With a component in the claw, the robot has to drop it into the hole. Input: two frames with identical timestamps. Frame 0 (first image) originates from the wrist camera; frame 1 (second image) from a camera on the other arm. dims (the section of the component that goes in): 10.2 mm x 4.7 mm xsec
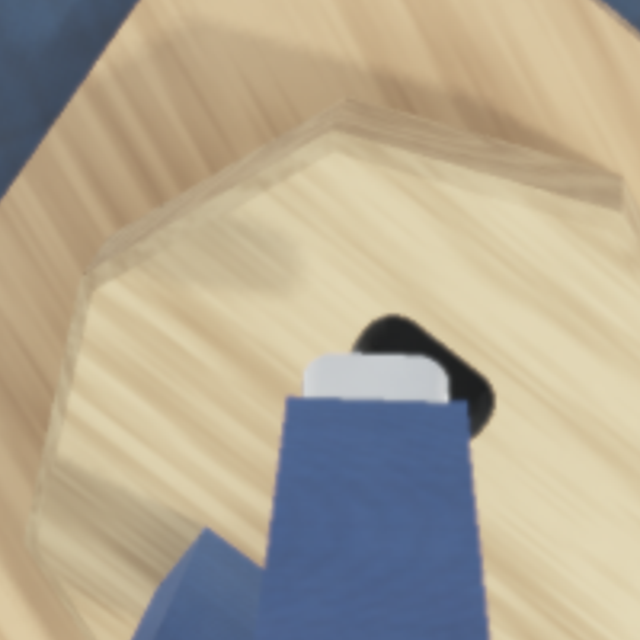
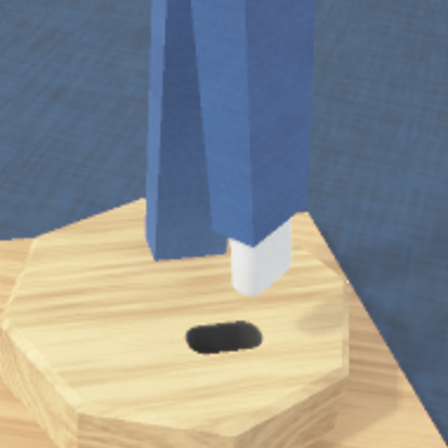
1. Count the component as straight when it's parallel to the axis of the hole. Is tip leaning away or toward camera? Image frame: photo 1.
toward
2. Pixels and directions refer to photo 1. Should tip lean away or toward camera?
away
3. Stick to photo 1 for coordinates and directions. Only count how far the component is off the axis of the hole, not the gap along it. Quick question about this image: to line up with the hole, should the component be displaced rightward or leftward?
It should be displaced rightward.
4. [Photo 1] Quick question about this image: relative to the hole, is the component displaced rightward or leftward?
It's displaced leftward.
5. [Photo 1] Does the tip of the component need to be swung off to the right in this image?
Yes.
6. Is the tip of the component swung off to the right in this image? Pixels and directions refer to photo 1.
No.
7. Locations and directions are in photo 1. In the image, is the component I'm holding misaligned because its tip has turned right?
No
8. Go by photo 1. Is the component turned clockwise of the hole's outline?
No.
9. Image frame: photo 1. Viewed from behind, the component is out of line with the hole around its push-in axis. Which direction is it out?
Counterclockwise
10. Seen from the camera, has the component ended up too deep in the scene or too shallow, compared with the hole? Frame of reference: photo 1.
Too shallow
